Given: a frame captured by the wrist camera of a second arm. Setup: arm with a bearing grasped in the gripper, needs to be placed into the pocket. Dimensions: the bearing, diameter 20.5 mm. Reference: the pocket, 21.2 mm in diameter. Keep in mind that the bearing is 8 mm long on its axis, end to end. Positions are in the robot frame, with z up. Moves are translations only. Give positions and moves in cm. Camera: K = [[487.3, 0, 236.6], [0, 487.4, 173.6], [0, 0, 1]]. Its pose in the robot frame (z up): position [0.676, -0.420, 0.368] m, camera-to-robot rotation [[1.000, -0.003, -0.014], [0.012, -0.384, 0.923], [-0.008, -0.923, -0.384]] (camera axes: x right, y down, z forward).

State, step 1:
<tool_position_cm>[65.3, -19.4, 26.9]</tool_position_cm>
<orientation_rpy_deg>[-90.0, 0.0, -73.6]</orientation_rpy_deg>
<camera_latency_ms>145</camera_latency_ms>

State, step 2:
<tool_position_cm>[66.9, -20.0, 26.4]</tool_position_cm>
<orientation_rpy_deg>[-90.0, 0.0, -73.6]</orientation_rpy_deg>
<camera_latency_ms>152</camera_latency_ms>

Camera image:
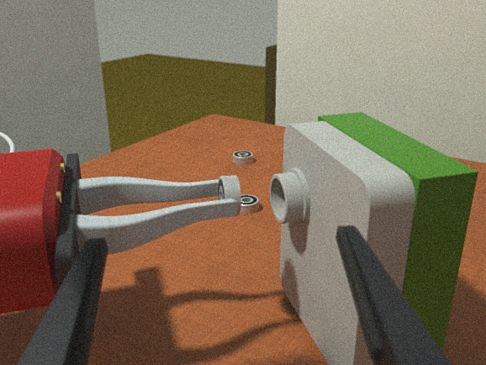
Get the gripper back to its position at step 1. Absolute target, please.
[65.3, -19.4, 26.9]
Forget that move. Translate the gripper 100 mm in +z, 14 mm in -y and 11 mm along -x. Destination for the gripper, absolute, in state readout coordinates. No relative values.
[65.8, -21.4, 36.4]
